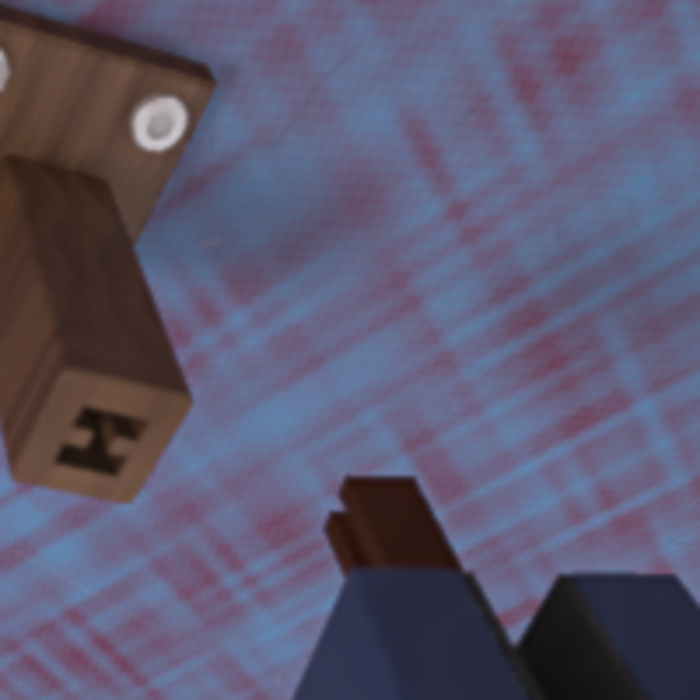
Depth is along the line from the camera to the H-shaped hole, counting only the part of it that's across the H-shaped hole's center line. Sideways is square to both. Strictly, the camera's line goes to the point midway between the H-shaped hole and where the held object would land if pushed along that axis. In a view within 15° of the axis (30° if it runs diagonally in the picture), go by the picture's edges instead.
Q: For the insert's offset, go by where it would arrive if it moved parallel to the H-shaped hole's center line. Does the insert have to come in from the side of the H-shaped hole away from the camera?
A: Yes
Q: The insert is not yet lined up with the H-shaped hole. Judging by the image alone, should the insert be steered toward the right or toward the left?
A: Toward the left
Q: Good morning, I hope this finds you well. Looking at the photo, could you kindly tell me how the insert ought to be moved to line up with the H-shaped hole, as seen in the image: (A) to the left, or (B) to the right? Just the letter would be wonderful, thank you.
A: A
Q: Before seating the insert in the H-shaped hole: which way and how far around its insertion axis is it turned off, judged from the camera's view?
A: counterclockwise 14°
